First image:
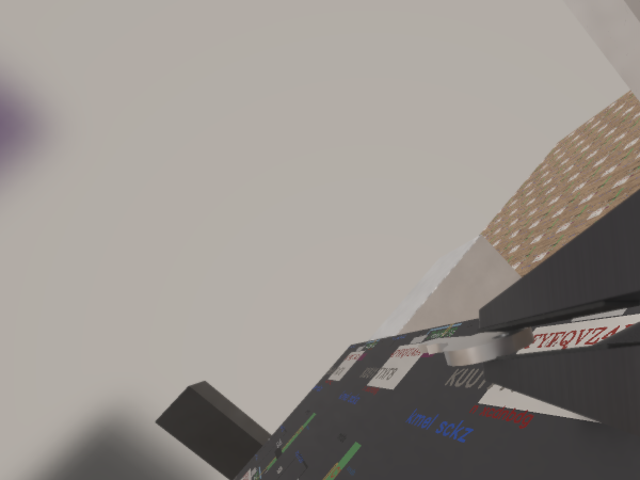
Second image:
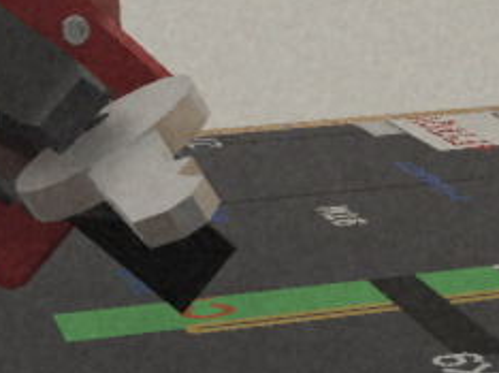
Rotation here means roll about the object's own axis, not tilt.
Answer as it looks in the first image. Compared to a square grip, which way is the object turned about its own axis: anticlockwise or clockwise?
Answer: Anticlockwise

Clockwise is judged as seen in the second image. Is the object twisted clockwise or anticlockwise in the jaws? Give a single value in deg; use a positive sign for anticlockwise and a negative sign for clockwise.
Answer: -16

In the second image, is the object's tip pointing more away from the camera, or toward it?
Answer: Toward

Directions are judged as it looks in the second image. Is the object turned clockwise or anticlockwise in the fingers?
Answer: Clockwise
